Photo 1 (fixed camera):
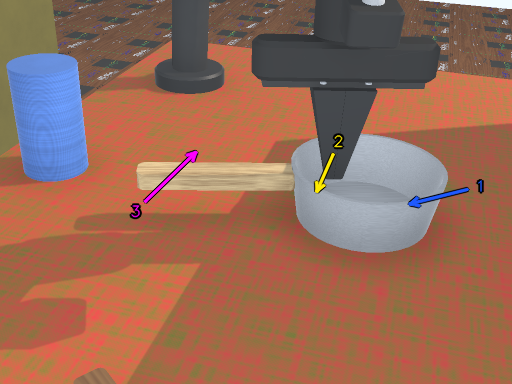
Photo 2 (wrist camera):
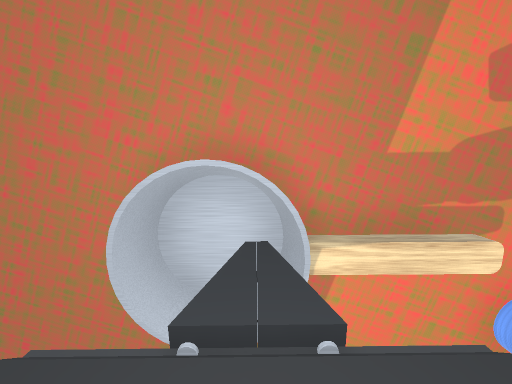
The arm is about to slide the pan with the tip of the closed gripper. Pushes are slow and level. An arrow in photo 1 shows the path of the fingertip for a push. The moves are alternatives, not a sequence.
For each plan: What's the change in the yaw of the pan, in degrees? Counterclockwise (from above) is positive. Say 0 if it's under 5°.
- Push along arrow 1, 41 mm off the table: -25
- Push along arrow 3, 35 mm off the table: -26
